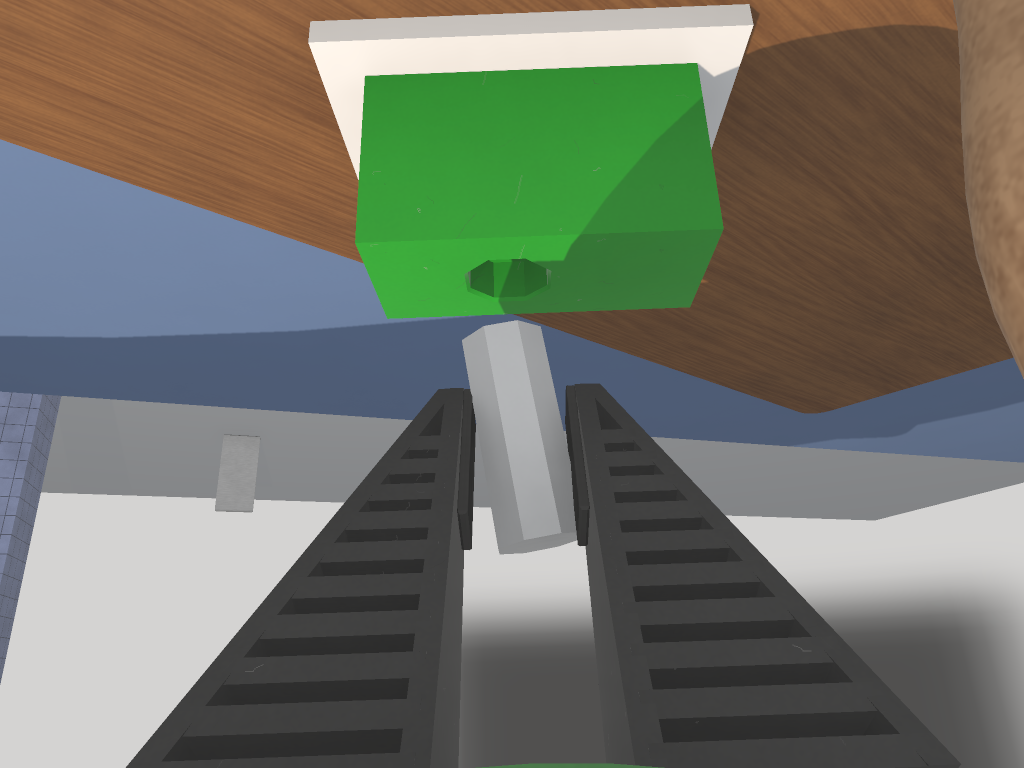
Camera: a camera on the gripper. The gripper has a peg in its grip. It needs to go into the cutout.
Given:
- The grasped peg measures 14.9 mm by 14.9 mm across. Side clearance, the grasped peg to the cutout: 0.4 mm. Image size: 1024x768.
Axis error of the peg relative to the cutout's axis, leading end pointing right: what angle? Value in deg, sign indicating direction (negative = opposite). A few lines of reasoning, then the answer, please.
Leading end at (501, 340)
30 mm back along its center line: (532, 493)
If it were straight, that would be at (506, 496)
The difference has a component of 26.1 px right
At about 5.71 px/mm, that's 26.1 / 5.71 = 4.6 mm
Its tail end leans asin(4.6 / 30) = 9° that way, so its leading end points left
Final answer: -9
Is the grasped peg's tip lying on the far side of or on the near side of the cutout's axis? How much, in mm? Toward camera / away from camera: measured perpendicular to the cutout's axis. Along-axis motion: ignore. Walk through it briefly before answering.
Leading end at (501, 340), cutout at (508, 281)
Gap along the axis ≈ 13.7 mm
Pushed straight in, it lands at (500, 276)
Its miss has a component of 4.9 px to the near side
Scale that way ≈ 2.5 px/mm
Offset = 4.9 / 2.5 = 2.0 mm
Final answer: near side, 2.0 mm
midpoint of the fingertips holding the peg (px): (519, 405)
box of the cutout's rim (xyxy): [468, 260, 547, 300]
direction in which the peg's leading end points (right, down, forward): [-0.19, -0.91, 0.36]
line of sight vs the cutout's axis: 61 degrees
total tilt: 9 degrees
